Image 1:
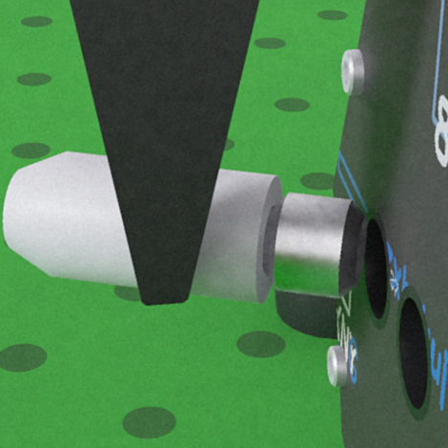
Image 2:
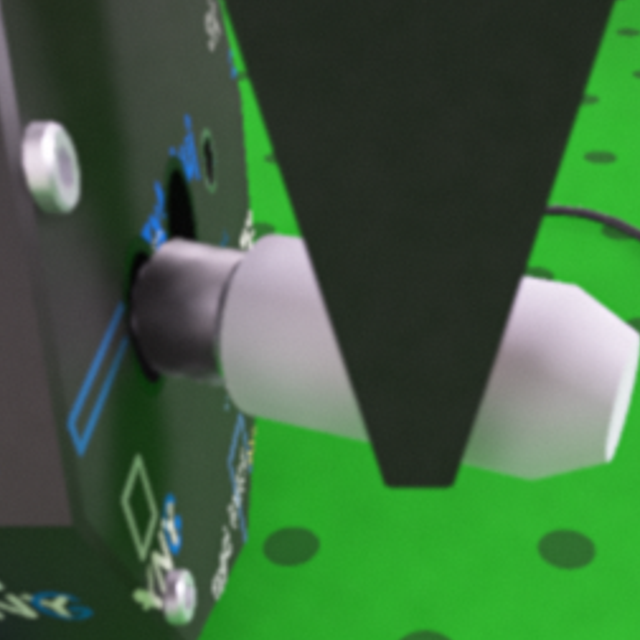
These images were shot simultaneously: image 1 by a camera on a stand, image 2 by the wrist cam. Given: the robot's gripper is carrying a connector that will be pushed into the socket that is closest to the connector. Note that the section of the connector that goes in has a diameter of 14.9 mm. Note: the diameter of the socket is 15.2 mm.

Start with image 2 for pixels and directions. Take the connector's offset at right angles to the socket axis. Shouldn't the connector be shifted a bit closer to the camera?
No
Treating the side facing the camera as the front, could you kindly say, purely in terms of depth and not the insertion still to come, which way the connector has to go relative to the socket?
Toward the back
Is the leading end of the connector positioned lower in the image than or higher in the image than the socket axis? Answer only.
higher
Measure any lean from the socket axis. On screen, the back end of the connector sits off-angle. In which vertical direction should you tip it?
Up
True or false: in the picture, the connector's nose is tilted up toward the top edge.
True
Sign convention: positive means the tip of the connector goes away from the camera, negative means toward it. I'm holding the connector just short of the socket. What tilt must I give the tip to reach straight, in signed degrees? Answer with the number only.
-18.5
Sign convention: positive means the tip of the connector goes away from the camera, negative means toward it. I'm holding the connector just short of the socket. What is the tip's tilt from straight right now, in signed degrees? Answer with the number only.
18.5
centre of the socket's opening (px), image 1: (375, 268)
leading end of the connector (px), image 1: (361, 250)
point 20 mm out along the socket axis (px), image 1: (243, 277)
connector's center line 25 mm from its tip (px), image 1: (199, 231)
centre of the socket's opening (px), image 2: (148, 317)
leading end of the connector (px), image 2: (158, 305)
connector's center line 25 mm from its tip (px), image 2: (357, 345)
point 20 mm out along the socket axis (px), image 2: (317, 316)
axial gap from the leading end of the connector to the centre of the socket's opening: 2.0 mm
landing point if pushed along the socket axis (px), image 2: (140, 305)
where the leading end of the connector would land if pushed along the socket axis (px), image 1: (374, 250)
